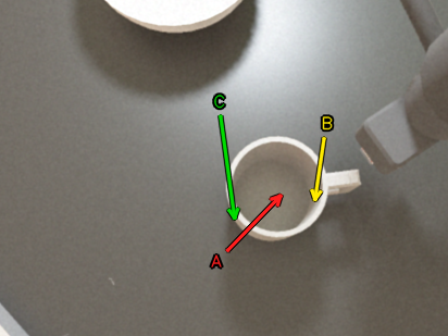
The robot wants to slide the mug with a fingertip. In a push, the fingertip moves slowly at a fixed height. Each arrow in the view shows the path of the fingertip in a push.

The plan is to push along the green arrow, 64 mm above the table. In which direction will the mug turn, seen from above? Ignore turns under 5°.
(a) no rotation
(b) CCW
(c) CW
b
